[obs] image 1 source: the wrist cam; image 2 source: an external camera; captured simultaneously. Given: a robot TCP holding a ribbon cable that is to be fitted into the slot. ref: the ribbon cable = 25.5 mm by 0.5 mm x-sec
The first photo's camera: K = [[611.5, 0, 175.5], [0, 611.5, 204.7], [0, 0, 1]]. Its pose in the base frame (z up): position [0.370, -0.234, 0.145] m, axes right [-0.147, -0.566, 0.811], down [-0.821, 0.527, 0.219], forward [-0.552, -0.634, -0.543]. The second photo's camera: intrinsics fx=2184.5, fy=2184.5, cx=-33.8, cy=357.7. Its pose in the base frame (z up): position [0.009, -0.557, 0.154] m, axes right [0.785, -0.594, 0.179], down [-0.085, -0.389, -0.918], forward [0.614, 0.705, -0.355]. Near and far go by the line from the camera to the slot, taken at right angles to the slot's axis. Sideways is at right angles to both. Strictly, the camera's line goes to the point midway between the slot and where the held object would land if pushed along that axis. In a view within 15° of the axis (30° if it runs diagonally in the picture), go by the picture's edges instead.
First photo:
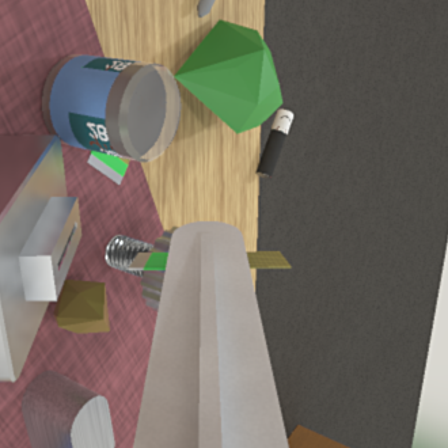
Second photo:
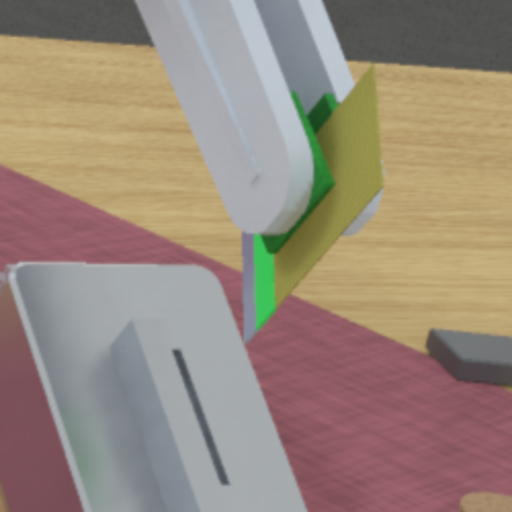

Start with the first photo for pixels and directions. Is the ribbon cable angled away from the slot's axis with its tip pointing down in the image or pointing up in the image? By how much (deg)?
0°
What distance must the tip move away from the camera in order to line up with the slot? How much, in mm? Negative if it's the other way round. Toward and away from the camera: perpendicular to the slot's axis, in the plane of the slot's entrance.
+11.5
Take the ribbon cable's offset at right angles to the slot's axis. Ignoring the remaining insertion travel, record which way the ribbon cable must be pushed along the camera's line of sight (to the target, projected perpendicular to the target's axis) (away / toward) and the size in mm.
Away, 11.5 mm
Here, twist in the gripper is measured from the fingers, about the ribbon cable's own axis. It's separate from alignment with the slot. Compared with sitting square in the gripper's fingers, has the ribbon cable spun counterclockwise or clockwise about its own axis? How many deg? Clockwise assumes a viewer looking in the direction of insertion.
Clockwise, 20°
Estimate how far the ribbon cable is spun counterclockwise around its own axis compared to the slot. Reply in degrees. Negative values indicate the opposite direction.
-20
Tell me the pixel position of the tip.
(133, 260)
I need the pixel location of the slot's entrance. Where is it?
(68, 244)
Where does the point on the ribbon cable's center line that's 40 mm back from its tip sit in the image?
(278, 259)
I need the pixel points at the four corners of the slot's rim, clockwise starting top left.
(76, 221), (76, 226), (58, 269), (58, 264)
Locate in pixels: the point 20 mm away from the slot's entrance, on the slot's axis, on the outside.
(134, 243)
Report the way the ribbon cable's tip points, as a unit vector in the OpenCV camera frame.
[-1.00, 0.02, 0.05]
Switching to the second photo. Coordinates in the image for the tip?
(244, 282)
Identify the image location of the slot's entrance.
(201, 414)
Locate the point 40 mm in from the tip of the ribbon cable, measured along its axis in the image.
(372, 130)
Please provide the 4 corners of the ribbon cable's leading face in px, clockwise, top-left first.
(241, 226), (244, 227), (246, 341), (243, 340)
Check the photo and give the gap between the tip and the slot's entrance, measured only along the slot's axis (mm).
21.1 mm
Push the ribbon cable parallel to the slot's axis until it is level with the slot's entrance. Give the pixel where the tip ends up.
(184, 352)
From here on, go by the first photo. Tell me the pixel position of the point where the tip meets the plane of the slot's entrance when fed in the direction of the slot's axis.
(58, 261)
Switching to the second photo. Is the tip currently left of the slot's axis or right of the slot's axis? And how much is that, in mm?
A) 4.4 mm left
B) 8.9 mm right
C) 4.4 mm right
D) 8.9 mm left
D
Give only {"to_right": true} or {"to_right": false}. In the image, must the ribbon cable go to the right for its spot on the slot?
{"to_right": true}
